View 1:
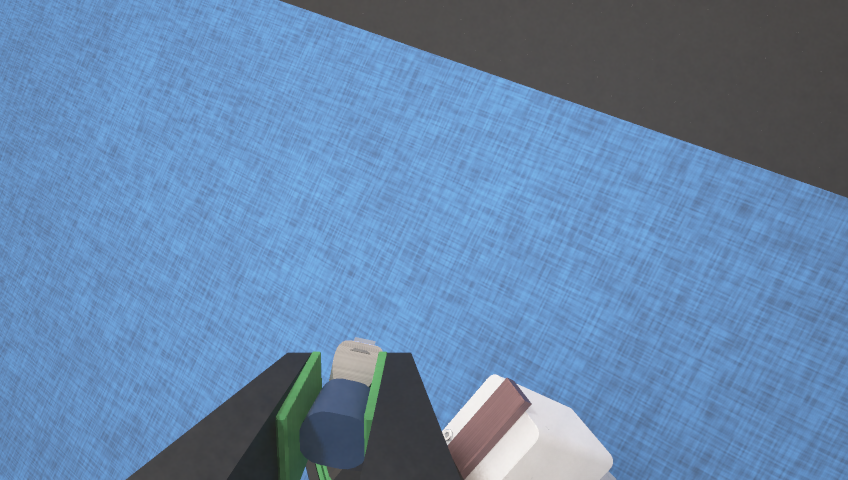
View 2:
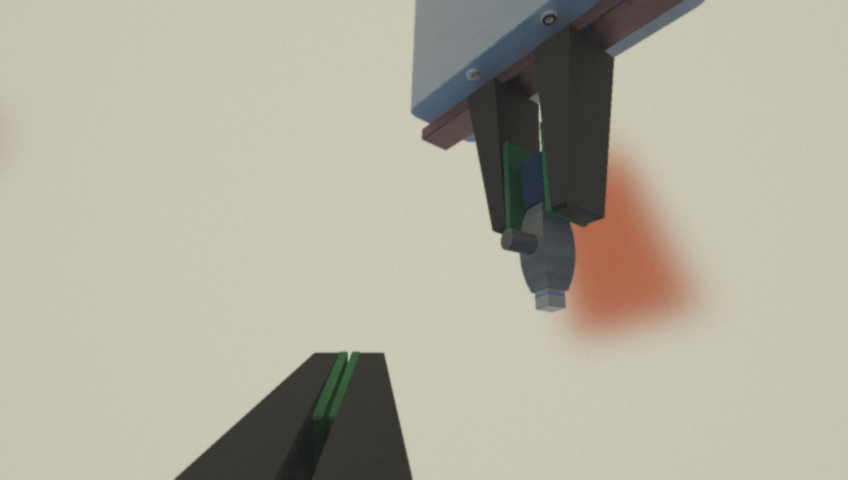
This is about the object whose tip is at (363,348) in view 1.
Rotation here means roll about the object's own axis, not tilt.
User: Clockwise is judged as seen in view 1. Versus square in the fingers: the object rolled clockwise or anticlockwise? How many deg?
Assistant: 13° clockwise
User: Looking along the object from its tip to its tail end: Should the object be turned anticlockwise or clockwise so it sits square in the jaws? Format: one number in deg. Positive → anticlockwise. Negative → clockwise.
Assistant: -13
